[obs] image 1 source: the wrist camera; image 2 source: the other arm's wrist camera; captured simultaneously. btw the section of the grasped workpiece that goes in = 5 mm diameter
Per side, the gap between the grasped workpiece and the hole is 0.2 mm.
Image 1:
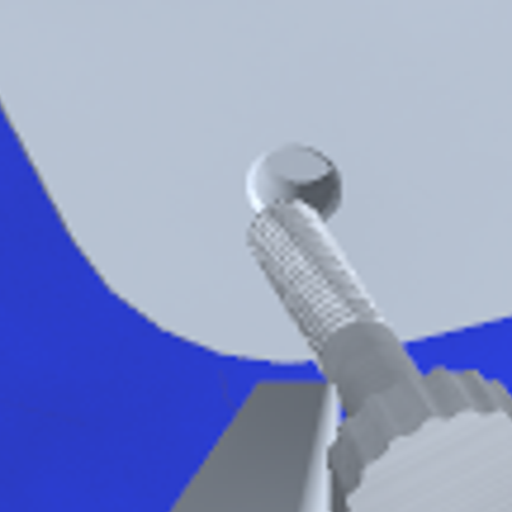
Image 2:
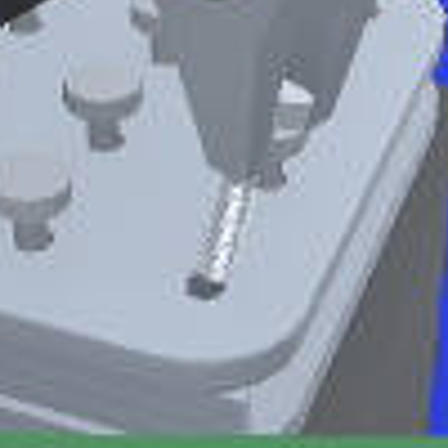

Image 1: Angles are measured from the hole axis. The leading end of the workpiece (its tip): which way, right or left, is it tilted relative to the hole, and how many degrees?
Left, 23°

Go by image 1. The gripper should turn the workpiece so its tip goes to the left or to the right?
So the tip goes to the right.

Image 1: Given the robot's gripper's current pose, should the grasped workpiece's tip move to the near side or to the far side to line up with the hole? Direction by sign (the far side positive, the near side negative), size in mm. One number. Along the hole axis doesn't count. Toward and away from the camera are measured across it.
-1.7

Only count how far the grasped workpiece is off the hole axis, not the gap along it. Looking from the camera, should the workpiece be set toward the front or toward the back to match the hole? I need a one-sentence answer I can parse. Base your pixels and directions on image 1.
It should be set toward the front.
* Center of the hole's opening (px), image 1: [294, 187]
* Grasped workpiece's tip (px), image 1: [283, 231]
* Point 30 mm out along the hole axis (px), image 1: [250, 486]
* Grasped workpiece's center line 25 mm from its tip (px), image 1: [429, 470]
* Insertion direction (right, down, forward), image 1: [0.01, -0.65, 0.76]
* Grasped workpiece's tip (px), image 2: [211, 275]
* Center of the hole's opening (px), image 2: [204, 284]
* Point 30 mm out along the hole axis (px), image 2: [207, 98]
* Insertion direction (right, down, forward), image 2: [0.02, 0.89, 0.46]
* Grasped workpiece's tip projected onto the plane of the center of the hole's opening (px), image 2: [211, 291]
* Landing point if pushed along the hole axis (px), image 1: [287, 209]
